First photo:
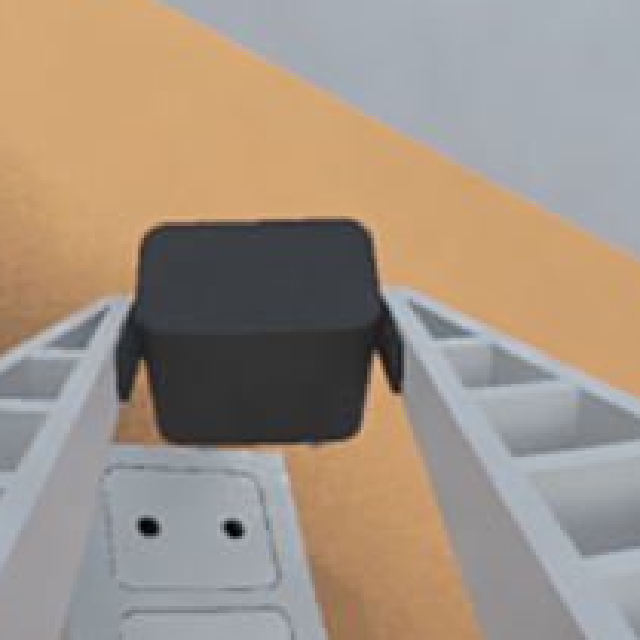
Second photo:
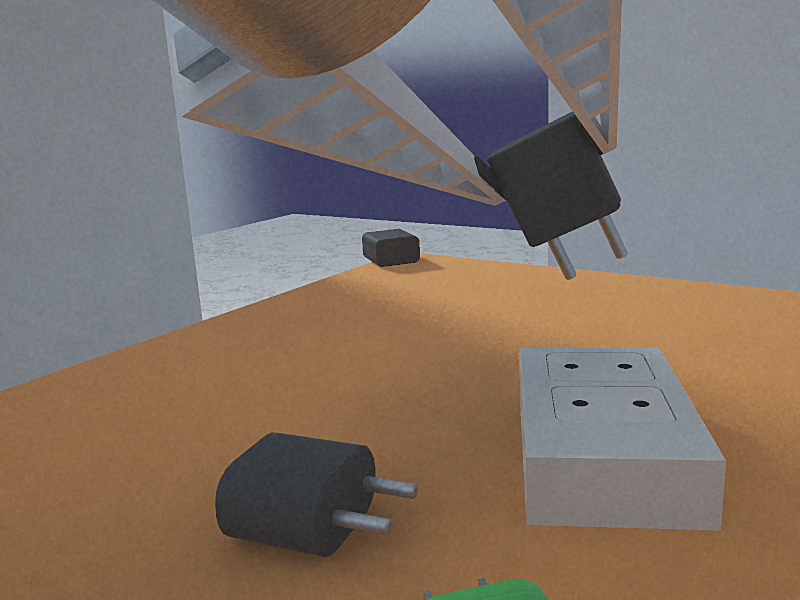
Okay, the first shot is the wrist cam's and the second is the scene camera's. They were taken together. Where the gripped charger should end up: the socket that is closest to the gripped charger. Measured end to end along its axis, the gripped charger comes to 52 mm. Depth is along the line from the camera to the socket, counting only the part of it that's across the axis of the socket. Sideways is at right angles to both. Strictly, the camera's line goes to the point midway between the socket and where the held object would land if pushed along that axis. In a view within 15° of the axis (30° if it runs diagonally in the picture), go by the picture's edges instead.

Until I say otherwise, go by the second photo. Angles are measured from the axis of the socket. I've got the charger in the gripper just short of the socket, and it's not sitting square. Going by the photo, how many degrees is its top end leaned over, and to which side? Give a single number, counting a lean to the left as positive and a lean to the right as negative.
25°
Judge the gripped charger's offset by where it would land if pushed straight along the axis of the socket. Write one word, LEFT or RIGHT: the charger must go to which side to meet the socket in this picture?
RIGHT
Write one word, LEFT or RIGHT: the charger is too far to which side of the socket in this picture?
LEFT
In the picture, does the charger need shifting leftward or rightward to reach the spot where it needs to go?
It needs shifting rightward.
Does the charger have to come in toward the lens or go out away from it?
in
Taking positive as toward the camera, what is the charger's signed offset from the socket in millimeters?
-1 mm
